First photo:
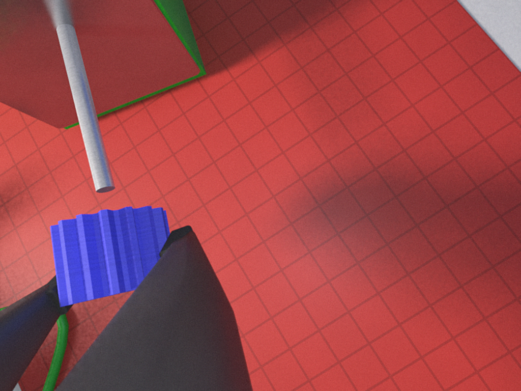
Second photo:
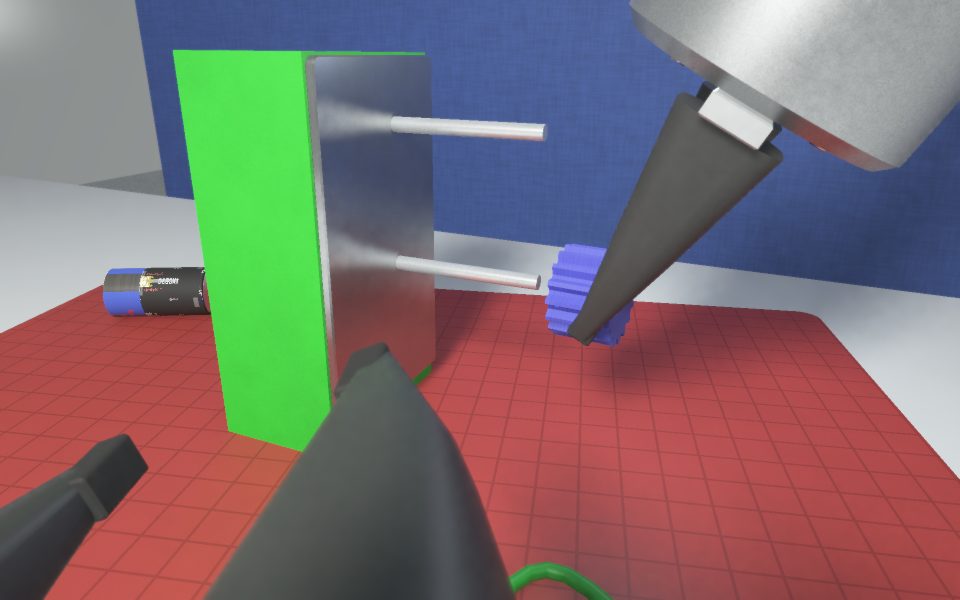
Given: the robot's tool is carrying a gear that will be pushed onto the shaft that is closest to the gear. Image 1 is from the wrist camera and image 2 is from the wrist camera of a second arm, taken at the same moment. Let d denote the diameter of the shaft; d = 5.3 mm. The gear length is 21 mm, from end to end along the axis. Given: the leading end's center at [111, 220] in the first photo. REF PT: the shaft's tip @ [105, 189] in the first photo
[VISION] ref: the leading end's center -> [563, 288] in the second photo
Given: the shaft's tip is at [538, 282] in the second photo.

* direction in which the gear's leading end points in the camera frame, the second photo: [-0.88, -0.17, 0.44]
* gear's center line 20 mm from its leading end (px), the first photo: [121, 289]
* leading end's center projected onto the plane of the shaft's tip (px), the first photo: [103, 191]
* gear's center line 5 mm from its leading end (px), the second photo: [576, 291]
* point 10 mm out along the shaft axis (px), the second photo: [566, 286]
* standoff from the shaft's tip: 9.1 mm
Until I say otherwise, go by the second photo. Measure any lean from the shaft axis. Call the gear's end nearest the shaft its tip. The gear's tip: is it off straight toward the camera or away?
Away, by 5°.
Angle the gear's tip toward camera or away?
toward
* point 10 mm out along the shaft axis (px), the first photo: [113, 221]
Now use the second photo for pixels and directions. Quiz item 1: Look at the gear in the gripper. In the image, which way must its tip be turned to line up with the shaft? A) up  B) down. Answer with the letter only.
B
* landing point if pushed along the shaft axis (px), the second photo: [537, 285]
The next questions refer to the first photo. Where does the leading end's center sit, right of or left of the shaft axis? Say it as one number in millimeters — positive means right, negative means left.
-0.6
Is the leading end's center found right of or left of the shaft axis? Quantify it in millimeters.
left, 0.6 mm
